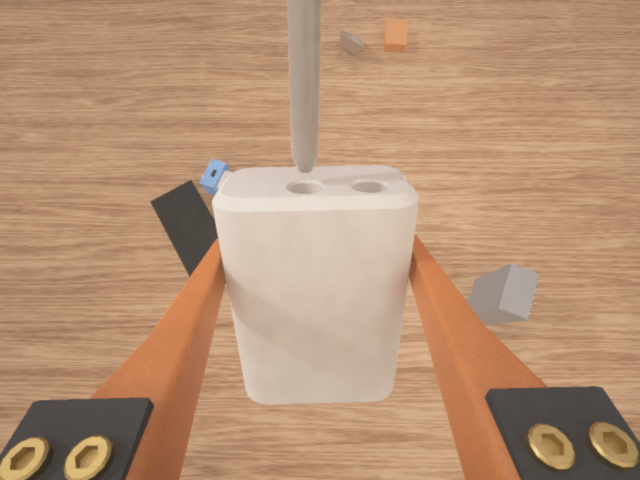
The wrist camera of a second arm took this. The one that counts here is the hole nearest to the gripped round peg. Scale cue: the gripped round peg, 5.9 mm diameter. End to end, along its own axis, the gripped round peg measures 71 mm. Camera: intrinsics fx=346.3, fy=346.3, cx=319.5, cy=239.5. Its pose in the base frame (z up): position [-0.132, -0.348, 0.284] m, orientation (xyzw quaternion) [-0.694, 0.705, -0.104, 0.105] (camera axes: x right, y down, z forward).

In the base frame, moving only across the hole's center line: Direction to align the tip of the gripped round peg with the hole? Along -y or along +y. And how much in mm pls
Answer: -y, 0.1 mm

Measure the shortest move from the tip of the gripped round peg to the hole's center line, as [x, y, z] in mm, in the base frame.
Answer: [-1.1, -0.1, 1.1]

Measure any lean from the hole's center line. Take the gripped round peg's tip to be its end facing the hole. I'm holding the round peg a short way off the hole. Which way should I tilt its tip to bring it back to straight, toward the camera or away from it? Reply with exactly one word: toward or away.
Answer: toward

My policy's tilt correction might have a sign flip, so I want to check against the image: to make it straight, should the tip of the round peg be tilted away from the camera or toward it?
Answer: The tip should be tilted toward the camera.

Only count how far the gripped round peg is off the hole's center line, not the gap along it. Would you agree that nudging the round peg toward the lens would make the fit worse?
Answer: No

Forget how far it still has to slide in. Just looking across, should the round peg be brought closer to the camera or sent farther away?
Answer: closer

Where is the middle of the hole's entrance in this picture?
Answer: [306, 186]

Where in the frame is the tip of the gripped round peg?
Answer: [305, 170]

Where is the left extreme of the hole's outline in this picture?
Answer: [288, 187]

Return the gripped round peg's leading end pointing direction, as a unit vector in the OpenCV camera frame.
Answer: [-0.02, 0.81, 0.58]

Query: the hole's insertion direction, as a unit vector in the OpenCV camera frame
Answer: [0.01, 0.87, 0.49]

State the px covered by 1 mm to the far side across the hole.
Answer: 1.6

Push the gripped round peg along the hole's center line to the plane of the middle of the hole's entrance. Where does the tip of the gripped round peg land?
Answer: [305, 184]

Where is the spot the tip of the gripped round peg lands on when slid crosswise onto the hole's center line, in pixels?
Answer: [305, 172]
